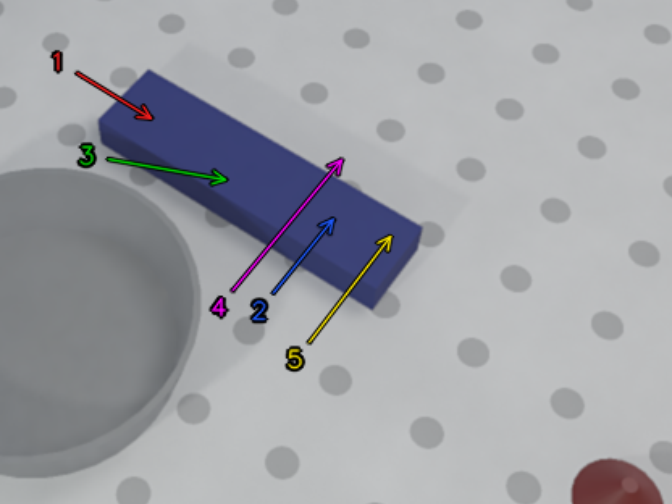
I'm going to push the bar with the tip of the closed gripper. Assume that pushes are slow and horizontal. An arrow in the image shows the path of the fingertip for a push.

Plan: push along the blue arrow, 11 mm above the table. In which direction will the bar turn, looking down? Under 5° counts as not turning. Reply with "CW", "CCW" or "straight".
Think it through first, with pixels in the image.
The push goes from (273, 293) to (332, 219).
In the image, it goes mostly up.
The center of mass is at (254, 183).
The push's line passes right of the center of mass.
Pushing up, right of the center of mass, turns it counterclockwise.
Answer: CCW
